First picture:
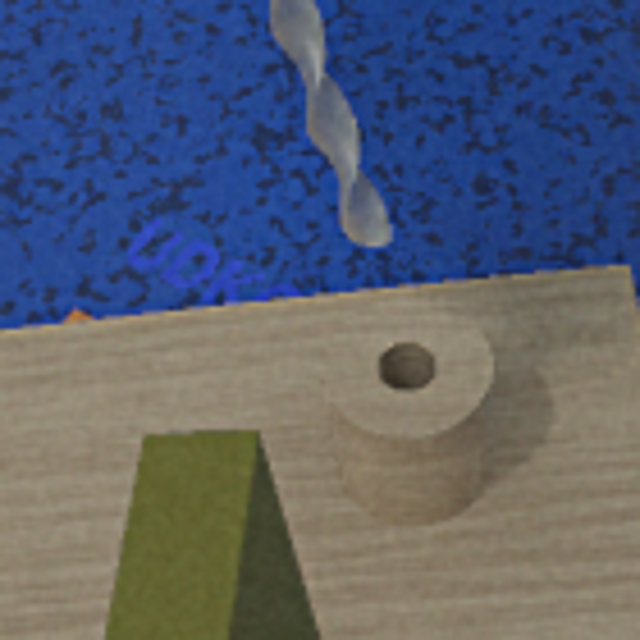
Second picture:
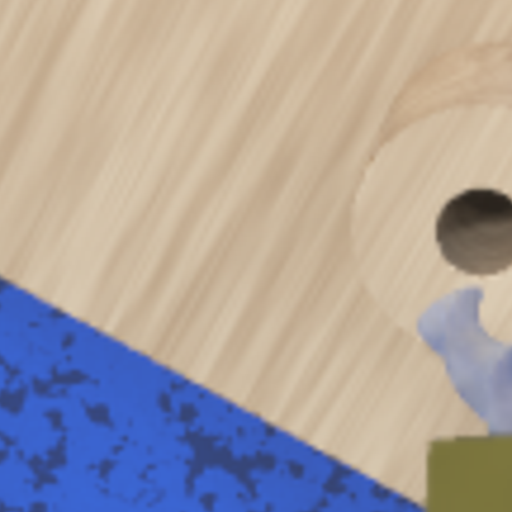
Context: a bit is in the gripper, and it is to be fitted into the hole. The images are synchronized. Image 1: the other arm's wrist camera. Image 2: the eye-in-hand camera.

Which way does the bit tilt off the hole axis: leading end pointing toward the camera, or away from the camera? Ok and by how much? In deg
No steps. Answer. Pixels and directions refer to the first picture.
toward, 12°
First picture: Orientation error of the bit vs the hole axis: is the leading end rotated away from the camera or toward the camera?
toward
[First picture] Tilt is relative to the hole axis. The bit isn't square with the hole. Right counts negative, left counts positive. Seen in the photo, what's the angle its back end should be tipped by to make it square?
-11°
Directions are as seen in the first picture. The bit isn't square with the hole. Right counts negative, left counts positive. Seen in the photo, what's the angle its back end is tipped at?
11°
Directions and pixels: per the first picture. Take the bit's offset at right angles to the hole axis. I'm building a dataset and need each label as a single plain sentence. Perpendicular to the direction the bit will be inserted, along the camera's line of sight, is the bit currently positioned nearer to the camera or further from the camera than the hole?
It is positioned nearer to the camera.
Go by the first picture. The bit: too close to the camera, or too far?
Too close
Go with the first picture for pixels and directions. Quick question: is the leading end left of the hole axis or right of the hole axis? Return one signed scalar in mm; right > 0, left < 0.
-3
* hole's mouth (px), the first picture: (407, 366)
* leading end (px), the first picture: (370, 238)
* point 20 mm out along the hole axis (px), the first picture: (397, 252)
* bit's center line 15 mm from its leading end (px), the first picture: (329, 119)
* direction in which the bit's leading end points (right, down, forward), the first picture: [0.24, 0.67, 0.70]
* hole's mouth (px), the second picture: (481, 233)
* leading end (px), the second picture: (449, 310)
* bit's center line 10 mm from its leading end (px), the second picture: (484, 359)
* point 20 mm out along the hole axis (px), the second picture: (462, 331)
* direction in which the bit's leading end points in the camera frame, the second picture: [-0.17, -0.36, 0.92]
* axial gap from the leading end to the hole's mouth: 25 mm
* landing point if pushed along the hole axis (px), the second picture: (476, 190)
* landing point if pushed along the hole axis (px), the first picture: (385, 382)
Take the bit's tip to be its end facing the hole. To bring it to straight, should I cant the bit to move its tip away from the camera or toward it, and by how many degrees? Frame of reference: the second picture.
Tip toward the camera, 7°
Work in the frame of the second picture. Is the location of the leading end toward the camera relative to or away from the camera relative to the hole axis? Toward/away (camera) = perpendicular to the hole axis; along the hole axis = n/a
toward
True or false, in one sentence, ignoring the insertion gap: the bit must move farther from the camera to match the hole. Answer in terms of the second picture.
True, it must move farther from the camera.
